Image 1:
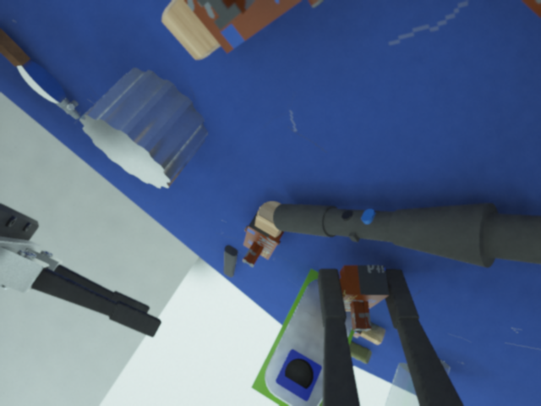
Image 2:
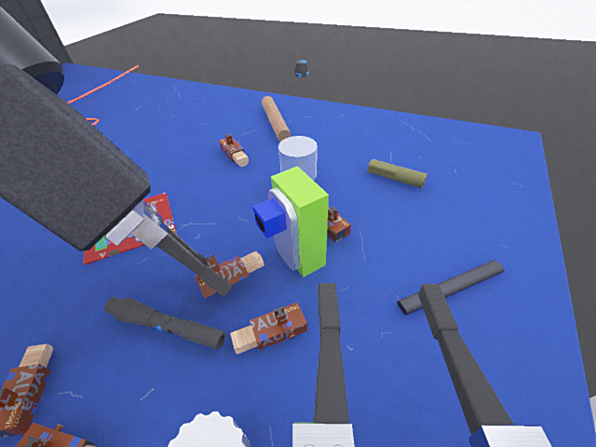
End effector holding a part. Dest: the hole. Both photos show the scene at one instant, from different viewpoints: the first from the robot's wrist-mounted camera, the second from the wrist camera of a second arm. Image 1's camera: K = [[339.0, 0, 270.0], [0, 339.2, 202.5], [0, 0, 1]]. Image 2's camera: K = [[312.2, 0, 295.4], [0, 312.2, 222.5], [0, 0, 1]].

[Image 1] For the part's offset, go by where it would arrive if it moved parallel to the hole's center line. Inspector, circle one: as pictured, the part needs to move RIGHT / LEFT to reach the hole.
Left
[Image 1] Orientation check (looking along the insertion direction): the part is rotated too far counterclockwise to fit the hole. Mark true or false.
True
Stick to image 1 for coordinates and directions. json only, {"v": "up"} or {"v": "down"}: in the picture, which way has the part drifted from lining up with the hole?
{"v": "up"}
